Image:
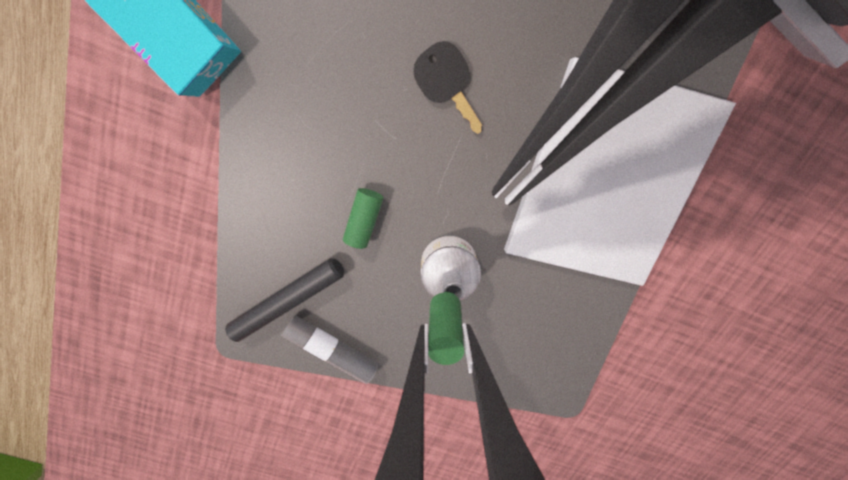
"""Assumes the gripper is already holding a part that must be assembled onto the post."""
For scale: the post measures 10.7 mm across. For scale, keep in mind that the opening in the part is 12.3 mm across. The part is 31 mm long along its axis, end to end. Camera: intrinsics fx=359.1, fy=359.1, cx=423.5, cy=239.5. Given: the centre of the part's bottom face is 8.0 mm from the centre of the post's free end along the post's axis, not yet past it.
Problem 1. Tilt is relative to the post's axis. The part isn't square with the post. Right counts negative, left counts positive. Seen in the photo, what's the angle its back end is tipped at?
3°

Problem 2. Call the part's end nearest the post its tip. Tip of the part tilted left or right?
Right

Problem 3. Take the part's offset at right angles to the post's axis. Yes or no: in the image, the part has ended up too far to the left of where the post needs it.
Yes

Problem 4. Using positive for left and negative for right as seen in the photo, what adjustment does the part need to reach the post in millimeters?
-5 mm

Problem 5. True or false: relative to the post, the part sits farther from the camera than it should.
True

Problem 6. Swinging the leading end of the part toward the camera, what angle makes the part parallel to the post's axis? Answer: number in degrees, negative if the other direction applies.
-6

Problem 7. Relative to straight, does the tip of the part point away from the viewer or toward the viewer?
toward
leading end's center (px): (445, 304)
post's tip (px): (453, 293)
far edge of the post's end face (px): (454, 302)
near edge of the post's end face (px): (452, 283)
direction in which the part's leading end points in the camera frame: [0.05, -0.44, 0.90]
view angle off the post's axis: 28°
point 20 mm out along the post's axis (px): (456, 314)
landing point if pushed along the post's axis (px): (444, 296)
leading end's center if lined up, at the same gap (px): (454, 301)
